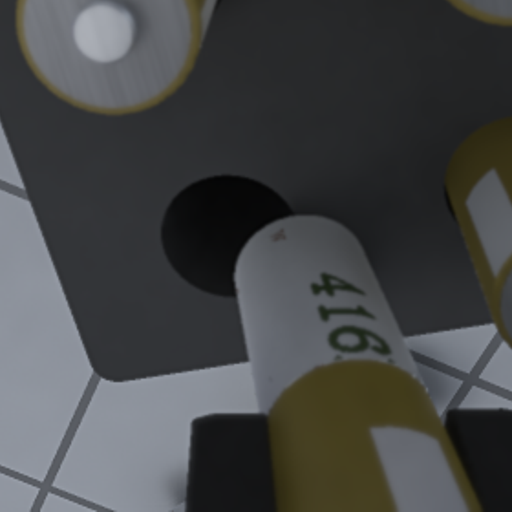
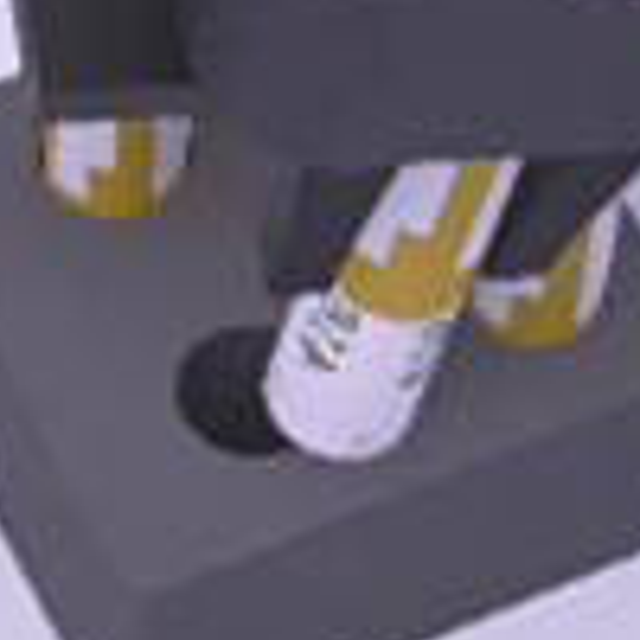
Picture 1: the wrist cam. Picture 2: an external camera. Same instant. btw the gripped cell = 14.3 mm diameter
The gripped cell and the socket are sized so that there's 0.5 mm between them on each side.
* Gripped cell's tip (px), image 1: [300, 271]
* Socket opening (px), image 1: [229, 237]
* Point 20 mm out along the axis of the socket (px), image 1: [213, 356]
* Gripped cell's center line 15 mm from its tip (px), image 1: [328, 363]
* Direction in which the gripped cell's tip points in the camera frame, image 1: [-0.07, -0.34, 0.94]
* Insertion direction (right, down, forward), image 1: [0.11, -0.34, 0.94]
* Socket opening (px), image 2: [252, 390]
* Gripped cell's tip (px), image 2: [337, 398]
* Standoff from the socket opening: 1 mm
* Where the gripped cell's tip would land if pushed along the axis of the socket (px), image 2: [336, 405]
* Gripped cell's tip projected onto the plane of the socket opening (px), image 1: [300, 265]
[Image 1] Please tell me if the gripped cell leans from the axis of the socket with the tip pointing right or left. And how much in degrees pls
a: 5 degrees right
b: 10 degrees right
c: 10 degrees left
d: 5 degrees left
c
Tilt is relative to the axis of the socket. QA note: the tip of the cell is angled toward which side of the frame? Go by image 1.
Left
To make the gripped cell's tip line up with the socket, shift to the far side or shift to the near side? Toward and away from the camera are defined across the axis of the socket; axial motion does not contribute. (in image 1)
Near side
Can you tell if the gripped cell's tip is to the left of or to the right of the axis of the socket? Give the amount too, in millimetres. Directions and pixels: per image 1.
8 mm right
